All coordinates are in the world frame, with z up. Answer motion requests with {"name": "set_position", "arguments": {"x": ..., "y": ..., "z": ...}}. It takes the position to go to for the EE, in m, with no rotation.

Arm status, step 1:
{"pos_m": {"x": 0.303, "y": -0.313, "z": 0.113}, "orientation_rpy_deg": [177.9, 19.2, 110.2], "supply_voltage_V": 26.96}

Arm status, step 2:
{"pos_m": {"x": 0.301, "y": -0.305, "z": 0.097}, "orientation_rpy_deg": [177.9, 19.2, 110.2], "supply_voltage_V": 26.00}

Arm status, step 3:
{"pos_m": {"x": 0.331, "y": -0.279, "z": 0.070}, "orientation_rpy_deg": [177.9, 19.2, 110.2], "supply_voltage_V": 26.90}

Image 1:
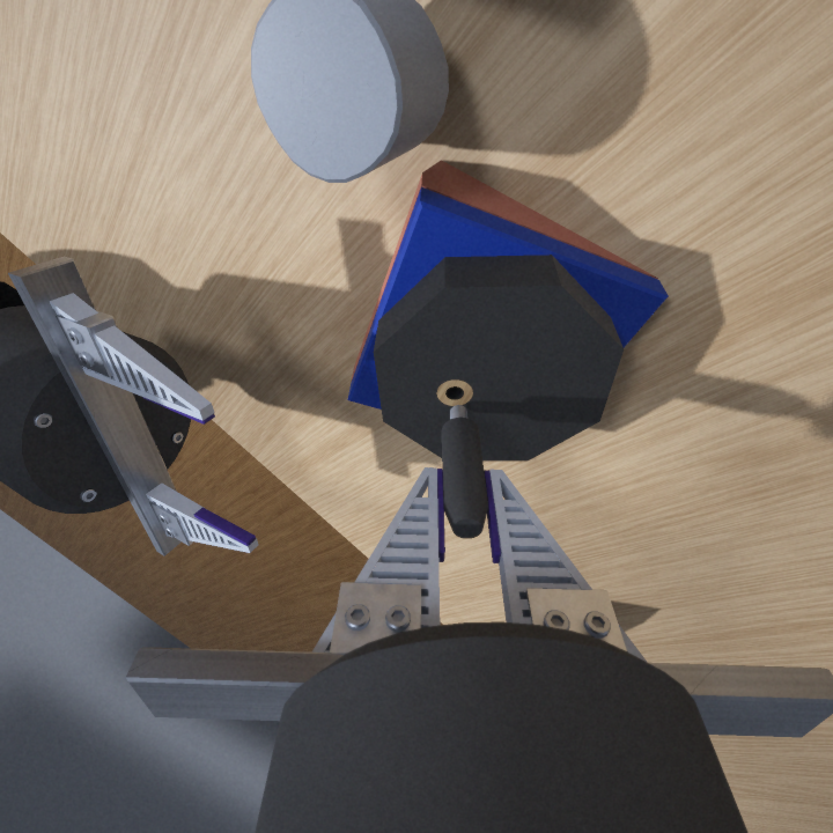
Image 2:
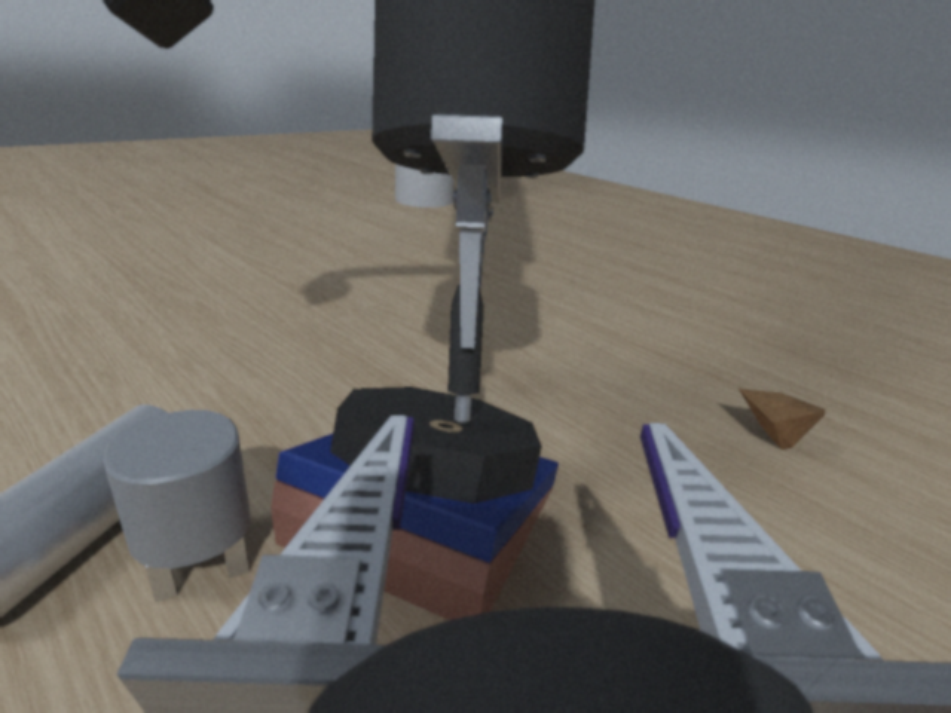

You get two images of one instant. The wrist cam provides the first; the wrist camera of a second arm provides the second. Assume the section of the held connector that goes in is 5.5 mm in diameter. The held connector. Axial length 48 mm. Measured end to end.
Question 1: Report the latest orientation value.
[177.9, 19.2, 110.2]

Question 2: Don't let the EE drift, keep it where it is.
{"name": "set_position", "arguments": {"x": 0.331, "y": -0.279, "z": 0.070}}

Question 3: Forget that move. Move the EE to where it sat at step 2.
{"name": "set_position", "arguments": {"x": 0.301, "y": -0.305, "z": 0.097}}
